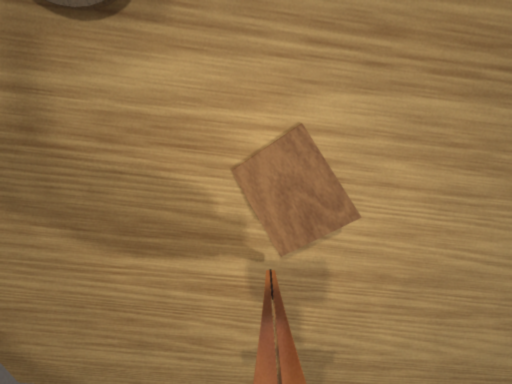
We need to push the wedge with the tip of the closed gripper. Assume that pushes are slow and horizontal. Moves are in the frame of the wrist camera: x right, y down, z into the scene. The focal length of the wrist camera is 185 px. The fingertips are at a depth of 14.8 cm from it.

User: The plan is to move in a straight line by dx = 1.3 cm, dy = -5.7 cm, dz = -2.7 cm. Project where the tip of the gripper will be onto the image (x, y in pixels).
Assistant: [293, 204]

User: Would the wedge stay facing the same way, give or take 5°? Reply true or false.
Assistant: false

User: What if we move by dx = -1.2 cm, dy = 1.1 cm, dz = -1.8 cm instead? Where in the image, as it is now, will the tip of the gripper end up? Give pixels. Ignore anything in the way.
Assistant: [254, 300]
